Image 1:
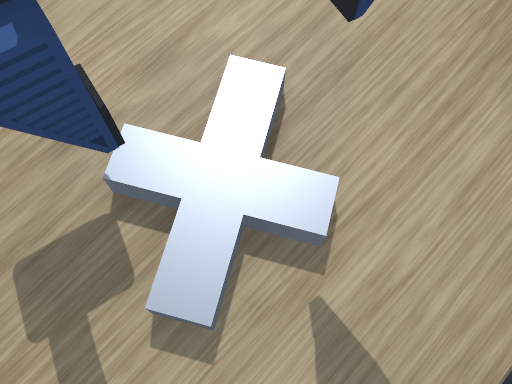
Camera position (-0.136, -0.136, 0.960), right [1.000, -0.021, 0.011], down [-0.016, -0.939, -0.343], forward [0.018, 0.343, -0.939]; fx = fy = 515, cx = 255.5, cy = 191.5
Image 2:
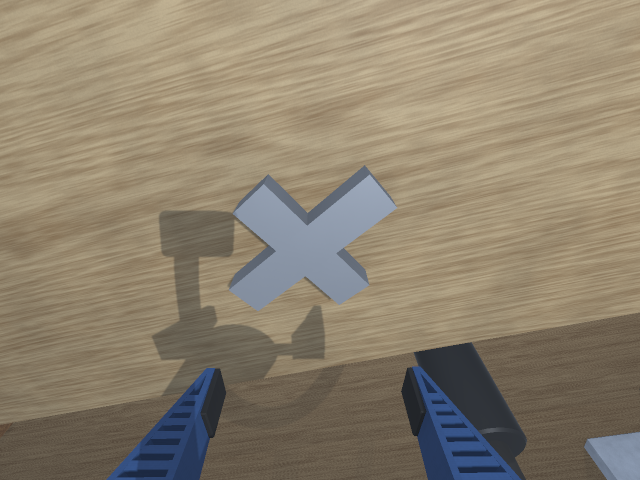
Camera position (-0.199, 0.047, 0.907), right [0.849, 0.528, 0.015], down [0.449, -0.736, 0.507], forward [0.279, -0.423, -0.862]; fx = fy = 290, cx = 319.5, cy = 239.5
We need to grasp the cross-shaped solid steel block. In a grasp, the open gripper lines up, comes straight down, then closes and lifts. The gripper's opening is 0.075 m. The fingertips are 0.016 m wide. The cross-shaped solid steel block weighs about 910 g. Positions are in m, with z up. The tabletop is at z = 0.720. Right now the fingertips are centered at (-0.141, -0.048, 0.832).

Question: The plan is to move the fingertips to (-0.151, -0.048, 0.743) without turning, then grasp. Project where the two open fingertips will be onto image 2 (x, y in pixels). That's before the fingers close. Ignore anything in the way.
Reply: (245, 253) and (356, 253)

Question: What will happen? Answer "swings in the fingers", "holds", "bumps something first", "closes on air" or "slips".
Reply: closes on air

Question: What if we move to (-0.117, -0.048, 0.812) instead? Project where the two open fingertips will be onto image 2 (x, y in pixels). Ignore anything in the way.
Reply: (281, 358) and (431, 357)

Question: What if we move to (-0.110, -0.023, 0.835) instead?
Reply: (319, 379) and (505, 378)
